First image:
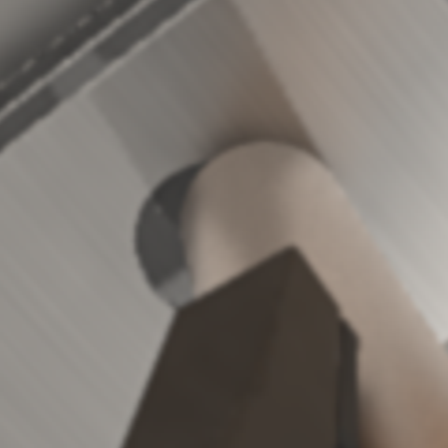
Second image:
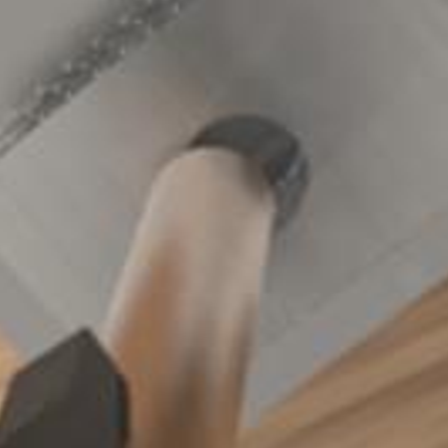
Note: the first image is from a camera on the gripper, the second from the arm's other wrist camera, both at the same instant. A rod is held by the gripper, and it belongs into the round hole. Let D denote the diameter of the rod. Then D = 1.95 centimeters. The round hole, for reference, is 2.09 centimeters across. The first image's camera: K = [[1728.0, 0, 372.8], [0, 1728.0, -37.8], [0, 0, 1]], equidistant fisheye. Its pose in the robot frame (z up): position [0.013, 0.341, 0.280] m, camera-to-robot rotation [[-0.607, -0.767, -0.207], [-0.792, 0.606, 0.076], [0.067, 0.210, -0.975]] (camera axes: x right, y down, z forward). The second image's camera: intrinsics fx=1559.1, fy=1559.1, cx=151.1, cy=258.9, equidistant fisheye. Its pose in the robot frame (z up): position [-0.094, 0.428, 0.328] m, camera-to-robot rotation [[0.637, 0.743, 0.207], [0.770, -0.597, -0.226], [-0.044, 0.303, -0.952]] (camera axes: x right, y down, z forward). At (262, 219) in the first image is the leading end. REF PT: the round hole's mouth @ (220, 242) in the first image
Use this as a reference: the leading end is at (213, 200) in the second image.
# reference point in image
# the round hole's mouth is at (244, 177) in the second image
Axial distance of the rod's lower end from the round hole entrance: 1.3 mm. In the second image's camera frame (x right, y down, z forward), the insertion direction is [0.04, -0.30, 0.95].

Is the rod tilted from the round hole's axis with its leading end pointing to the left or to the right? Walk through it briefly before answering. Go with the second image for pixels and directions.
Leading end at (213, 200)
50 mm back along its center line: (176, 346)
If it were straight, that would be at (210, 304)
The difference has a component of 35.4 px to the left
At about 7.73 px/mm, that's 35.4 / 7.73 = 4.6 mm
Its tail end leans asin(4.6 / 50) = 5° that way, so its leading end points to the right
Final answer: right

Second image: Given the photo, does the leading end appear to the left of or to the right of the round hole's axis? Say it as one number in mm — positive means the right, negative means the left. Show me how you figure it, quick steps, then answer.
Leading end at (213, 200), round hole at (244, 177)
Gap along the axis ≈ 1.3 mm
Pushed straight in, it lands at (213, 198)
Its miss has a component of 31.2 px to the left
Scale that way ≈ 6.27 px/mm
Offset = 31.2 / 6.27 = 5.0 mm
Final answer: -5.0

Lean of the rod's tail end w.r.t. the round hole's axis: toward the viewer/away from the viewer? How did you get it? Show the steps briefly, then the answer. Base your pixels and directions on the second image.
If it were straight, the rod would be seen about 15° from end-on
It's seen about 23° from end-on
Its tail end leans 23 - 15 = 8° away from the viewer, so its leading end points toward the viewer
Final answer: away

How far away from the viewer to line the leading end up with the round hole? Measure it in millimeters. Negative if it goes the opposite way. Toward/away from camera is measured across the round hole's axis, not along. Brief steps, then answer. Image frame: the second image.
The second image: leading end at (213, 200), round hole at (244, 177)
The first image: leading end at (262, 219), round hole at (220, 242)
Let g be the gap along the axis, d the offset away from the second image's camera, and s the offset to the right in the second image
s ≈ -5.0 mm
In the second image it looks 3.4 mm out along the axis: 0.25 g + 0.97 d + 0.04 s = 3.4
In the first image it looks -2.9 mm out along the axis: 0.37 g - 0.93 d + 0.06 s = -2.9
Solving: g = 1.4 mm, d = 3.4 mm
Final answer: -3.4
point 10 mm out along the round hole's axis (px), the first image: (219, 274)
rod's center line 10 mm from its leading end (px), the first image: (271, 240)
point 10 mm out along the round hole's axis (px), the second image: (245, 194)
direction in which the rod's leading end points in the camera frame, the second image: [0.13, -0.41, 0.90]
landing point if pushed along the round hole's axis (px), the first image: (262, 215)
